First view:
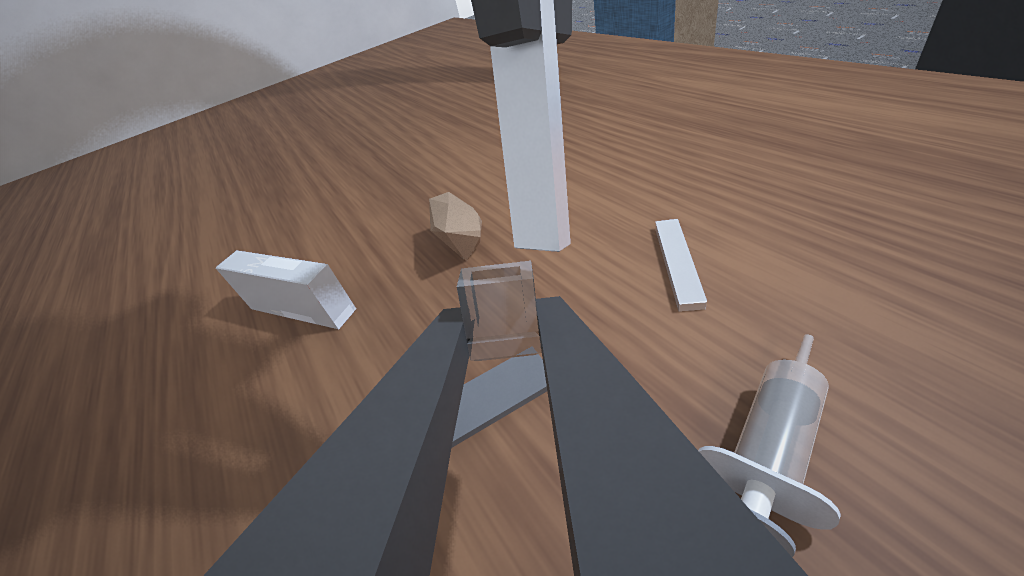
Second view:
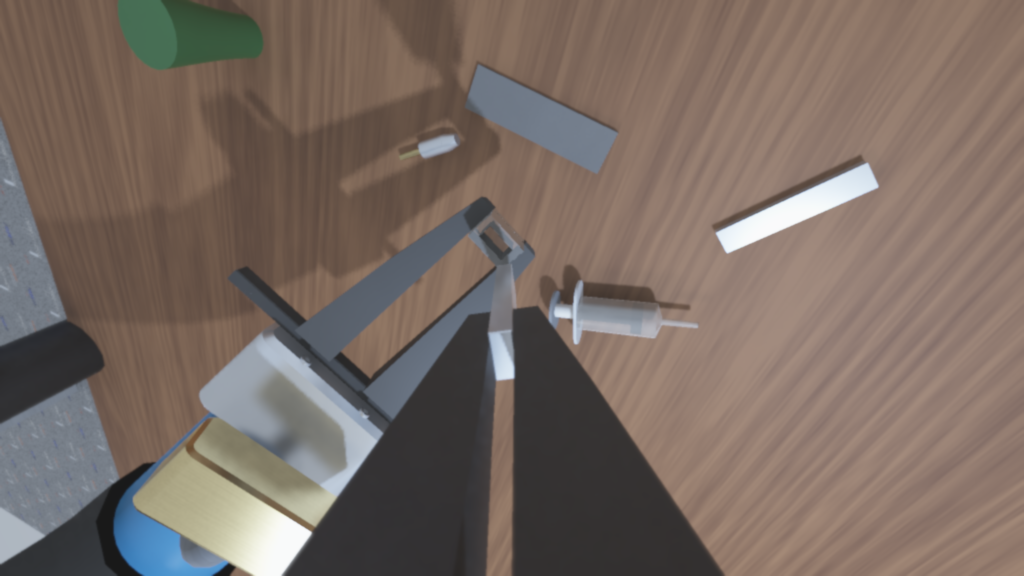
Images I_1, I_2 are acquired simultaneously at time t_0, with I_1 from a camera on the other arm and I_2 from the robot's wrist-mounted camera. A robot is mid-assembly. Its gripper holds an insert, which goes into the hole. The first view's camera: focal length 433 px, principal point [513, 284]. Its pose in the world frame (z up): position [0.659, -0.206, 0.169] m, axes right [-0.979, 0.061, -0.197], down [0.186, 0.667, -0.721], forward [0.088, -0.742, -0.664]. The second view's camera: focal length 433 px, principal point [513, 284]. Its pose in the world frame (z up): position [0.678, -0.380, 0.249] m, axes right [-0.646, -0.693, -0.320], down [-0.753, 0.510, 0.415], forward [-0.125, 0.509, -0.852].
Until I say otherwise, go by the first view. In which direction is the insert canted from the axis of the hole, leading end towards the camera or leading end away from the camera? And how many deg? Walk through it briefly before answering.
If it were straight, the insert would be seen about 71° from end-on
It's seen about 73° from end-on
Its back end leans 73 - 71 = 2° away from the camera, so its leading end points towards the camera
=> 2 degrees towards
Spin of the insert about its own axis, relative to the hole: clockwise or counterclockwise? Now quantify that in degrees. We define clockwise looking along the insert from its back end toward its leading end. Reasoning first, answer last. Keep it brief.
Across its leading end, its midline runs from [520, 245] to [565, 248]
Matched to the hole, that would run from [516, 249] to [567, 244]
So it's rolled about 34° clockwise
=> 34 degrees clockwise
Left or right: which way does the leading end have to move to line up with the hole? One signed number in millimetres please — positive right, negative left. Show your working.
Leading end at [542, 246], hole at [495, 273]
Gap along the axis ≈ 7.7 mm
Pushed straight in, it lands at [544, 275]
Its miss has a component of 48.7 px right
Scale that way ≈ 3.82 px/mm
Offset = 48.7 / 3.82 = 12.7 mm
=> -12.7
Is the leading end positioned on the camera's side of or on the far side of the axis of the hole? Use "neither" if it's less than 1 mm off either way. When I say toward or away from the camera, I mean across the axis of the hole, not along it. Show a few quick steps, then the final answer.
The first view: leading end at [542, 246], hole at [495, 273]
The second view: leading end at [506, 279], hole at [495, 243]
Let g be the gap along the axis, d the offset away from the first view's camera, and s the offset to the right in the first view
s ≈ 12.7 mm
In the first view it looks 4.8 mm out along the axis: 0.93 g + 0.38 d - 0.02 s = 4.8
In the second view it looks 12.5 mm out along the axis: 0.22 g - 0.84 d + 0.49 s = 12.5
Solving: g = 7.7 mm, d = -5.5 mm
=> camera's side
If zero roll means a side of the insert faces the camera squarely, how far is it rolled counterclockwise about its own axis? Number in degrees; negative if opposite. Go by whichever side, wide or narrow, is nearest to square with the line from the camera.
-31
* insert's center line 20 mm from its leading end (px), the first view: [534, 164]
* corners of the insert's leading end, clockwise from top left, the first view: [514, 248], [526, 242], [570, 245], [559, 252]
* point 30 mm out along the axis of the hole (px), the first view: [479, 158]
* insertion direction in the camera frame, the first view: [0.11, 0.91, 0.41]
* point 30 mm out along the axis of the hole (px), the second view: [490, 262]
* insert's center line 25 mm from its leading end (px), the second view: [505, 299]
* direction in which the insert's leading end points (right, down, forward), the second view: [0.00, -0.28, 0.96]
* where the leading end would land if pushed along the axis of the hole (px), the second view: [507, 274]
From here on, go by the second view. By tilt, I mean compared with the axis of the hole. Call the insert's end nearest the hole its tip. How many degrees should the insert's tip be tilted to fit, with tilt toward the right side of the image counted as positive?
2°
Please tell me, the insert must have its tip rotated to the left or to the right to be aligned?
To the right.
